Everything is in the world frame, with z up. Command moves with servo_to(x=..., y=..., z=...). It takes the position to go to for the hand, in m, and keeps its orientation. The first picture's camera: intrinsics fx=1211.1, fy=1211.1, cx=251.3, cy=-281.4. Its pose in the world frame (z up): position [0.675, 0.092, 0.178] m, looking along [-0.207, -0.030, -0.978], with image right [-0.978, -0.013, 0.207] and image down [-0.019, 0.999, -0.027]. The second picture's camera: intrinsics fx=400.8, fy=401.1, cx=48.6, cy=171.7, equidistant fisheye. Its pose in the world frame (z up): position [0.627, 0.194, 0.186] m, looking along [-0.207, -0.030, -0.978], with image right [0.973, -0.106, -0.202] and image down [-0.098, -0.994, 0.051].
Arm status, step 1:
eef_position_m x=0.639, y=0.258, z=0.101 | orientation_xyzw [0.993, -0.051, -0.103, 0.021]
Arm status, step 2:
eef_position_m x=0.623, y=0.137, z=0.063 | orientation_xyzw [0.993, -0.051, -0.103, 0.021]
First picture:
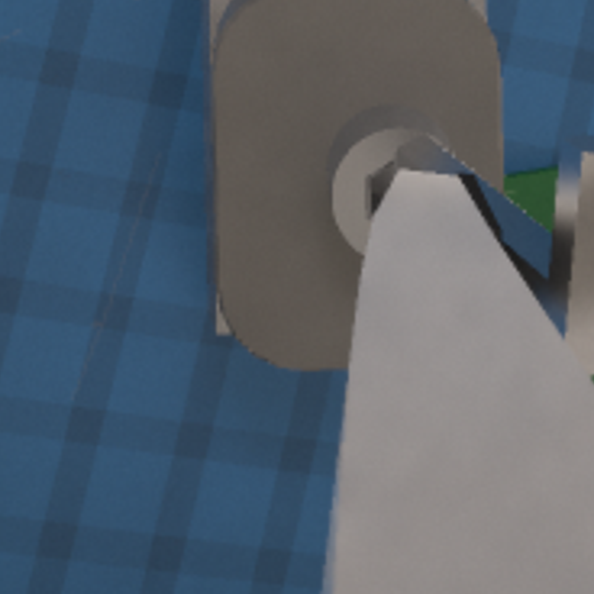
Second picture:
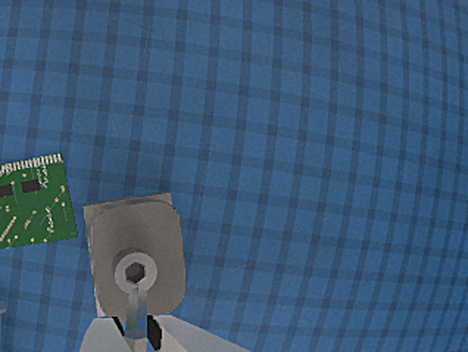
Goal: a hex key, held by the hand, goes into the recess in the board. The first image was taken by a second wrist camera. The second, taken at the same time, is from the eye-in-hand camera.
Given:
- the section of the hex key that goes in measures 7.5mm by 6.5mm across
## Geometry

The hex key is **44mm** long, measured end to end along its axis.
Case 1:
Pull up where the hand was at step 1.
x=0.639, y=0.258, z=0.101
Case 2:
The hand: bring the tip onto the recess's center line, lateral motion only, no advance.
servo_to(x=0.624, y=0.143, z=0.063)
